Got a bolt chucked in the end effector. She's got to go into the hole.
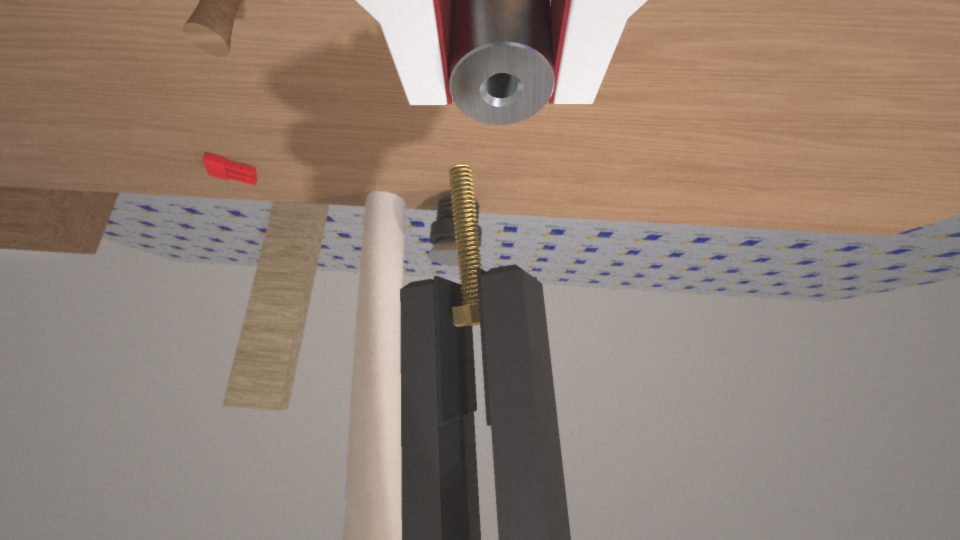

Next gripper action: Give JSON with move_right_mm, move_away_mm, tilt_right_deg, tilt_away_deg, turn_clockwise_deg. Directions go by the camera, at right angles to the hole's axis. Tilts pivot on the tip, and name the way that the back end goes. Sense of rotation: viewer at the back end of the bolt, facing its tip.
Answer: {"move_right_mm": 9.4, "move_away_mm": -13.0, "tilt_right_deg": -7, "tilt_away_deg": -9, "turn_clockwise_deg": 0}
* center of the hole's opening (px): [501, 90]
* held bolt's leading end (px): [460, 168]
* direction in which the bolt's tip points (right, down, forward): [-0.10, -0.99, 0.12]
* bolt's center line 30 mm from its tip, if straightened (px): [456, 286]
